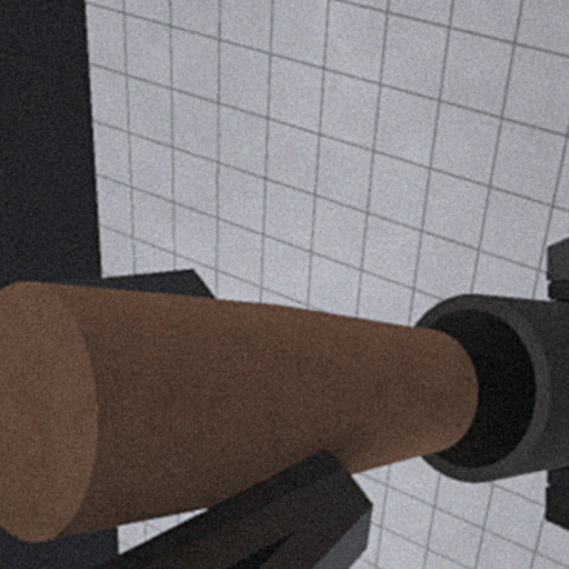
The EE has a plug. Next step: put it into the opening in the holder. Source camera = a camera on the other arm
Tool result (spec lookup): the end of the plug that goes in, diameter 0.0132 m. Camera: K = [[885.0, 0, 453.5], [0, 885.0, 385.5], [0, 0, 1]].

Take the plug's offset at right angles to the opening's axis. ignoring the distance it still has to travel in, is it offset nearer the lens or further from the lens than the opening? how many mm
further from the lens, 2.8 mm
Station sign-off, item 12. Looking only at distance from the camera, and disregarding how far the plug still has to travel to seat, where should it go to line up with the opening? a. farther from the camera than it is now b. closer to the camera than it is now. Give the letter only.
b
